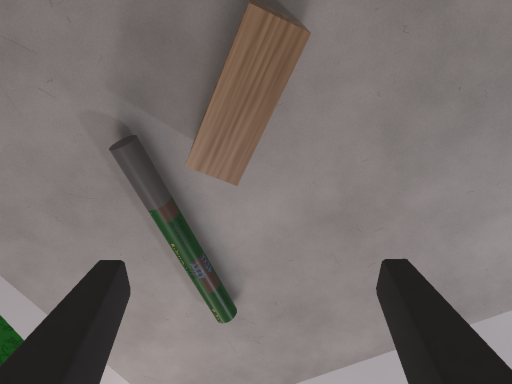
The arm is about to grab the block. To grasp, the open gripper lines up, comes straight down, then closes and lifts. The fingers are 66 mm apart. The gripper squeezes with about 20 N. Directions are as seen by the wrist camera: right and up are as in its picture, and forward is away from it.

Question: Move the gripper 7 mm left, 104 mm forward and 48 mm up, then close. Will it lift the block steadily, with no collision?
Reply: Yes

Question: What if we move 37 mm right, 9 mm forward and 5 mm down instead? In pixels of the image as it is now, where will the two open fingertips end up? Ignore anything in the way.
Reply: (267, 285) and (497, 284)

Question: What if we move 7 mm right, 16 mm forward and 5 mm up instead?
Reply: (169, 248) and (386, 247)

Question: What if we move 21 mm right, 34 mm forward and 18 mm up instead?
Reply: (220, 202) and (408, 202)
